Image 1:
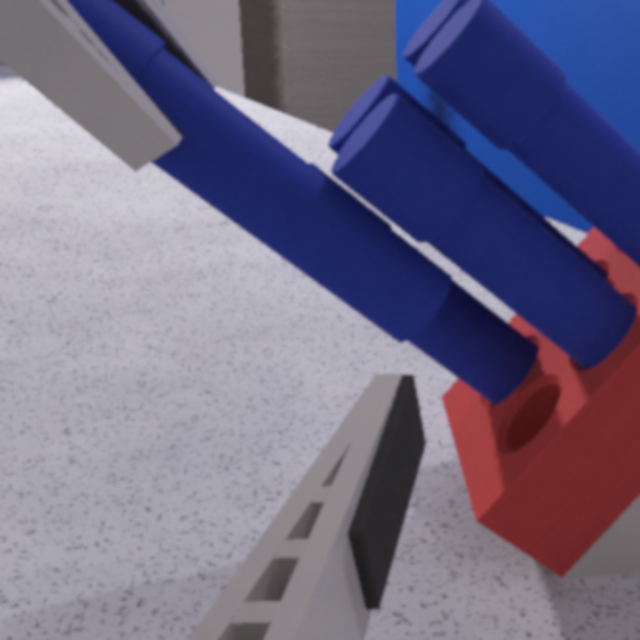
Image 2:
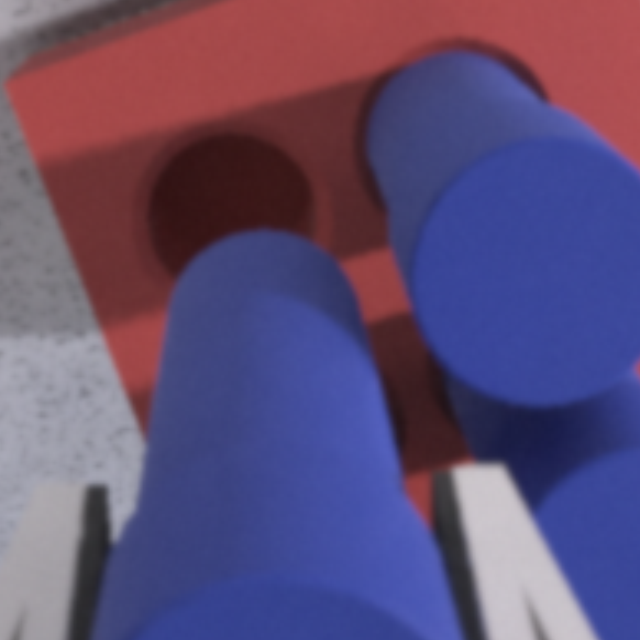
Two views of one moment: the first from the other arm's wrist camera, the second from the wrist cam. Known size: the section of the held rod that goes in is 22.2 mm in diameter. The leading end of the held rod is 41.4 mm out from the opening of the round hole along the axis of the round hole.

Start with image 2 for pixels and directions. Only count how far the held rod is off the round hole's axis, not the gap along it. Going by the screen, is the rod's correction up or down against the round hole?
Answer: The correction is up on the screen.
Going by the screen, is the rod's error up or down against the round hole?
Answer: The error is down on the screen.
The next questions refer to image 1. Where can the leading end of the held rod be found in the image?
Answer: (423, 308)
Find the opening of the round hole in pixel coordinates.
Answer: (528, 413)
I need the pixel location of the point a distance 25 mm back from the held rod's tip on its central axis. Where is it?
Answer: (345, 248)
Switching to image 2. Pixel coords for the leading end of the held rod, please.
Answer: (264, 329)
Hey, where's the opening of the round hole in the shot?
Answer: (232, 221)
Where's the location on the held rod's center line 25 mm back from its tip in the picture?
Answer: (266, 388)
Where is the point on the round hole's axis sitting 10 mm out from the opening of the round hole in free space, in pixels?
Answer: (231, 236)
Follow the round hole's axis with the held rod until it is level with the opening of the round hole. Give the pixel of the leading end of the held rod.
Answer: (261, 254)
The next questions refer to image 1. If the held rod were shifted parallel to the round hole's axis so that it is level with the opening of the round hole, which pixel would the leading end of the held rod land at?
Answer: (539, 395)
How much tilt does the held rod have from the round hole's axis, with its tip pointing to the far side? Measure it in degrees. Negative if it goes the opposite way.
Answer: 0
